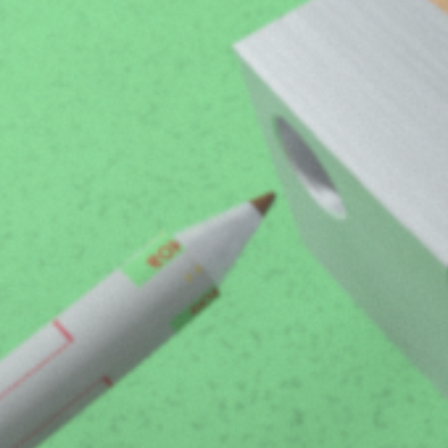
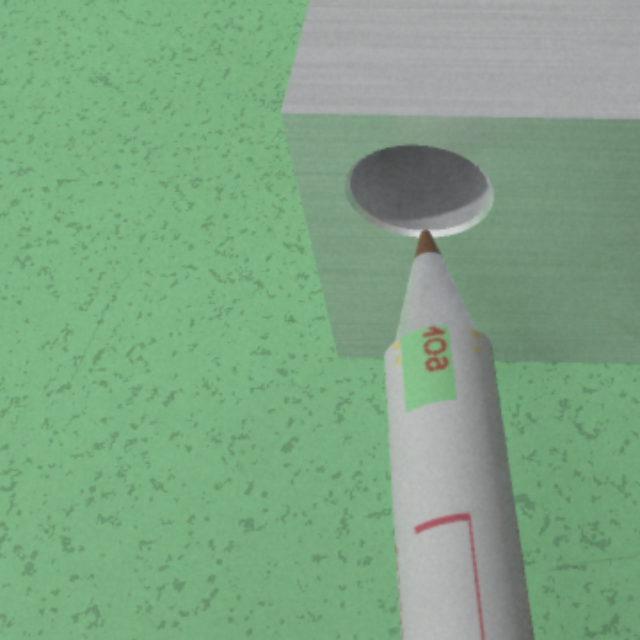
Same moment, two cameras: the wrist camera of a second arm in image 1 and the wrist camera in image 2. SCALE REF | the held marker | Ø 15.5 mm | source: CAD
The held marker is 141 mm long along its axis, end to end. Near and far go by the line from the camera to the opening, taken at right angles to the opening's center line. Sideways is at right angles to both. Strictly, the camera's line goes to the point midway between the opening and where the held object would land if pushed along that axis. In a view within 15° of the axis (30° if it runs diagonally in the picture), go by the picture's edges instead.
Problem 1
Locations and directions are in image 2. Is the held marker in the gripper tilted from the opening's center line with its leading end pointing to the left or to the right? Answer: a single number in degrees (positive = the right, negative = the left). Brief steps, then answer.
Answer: Leading end at [425, 233]
50 mm back along its center line: [460, 568]
If it were straight, that would be at [385, 573]
The difference has a component of 73.6 px to the right
At about 8.15 px/mm, that's 73.6 / 8.15 = 9.0 mm
Its back end leans asin(9.0 / 50) = 10° that way, so its leading end points to the left
=> -10
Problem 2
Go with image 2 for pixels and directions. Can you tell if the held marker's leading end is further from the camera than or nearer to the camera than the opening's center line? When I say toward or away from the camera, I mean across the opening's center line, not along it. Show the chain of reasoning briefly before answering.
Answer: Image 2: leading end at [425, 233], opening at [419, 193]
Image 1: leading end at [274, 193], opening at [307, 167]
Let g be the gap along the axis, d the offset away from image 2's camera, and s the offset to the right in image 2
s ≈ 1.7 mm
In image 2 it looks 6.0 mm out along the axis: 0.8 g + 0.6 d = 6.0
In image 1 it looks 7.8 mm out along the axis: 0.98 g + 0.19 d - 0.1 s = 7.8
Solving: g = 8.4 mm, d = -1.1 mm
=> nearer
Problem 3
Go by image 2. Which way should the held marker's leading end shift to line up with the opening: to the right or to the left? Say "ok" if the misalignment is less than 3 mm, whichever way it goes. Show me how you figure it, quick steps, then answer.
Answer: Leading end at [425, 233], opening at [419, 193]
Gap along the axis ≈ 8.4 mm
Pushed straight in, it lands at [430, 189]
Its miss has a component of 10.3 px to the right
Scale that way ≈ 6.17 px/mm
Offset = 10.3 / 6.17 = 1.7 mm
=> ok
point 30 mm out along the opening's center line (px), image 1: [173, 249]
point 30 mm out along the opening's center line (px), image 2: [398, 363]
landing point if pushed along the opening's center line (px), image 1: [311, 170]
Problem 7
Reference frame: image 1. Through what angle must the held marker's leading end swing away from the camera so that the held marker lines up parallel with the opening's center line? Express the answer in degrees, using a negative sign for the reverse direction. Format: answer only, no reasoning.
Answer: -6
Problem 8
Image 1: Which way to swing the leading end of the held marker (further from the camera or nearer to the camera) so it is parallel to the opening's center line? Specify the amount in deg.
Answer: 6° nearer
